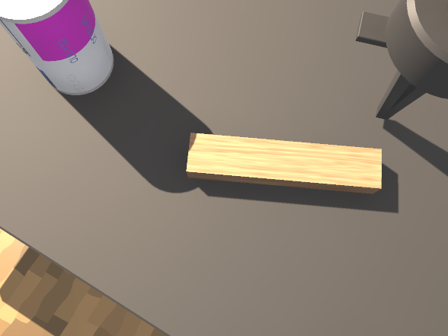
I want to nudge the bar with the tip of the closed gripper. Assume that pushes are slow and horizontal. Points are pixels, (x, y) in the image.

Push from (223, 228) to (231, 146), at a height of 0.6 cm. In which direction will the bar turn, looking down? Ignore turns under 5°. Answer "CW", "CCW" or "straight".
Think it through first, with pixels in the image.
In the image, it goes mostly up.
The center of mass is at (282, 163).
The push's line passes left of the center of mass.
Pushing up, left of the center of mass, turns it clockwise.
Answer: CW
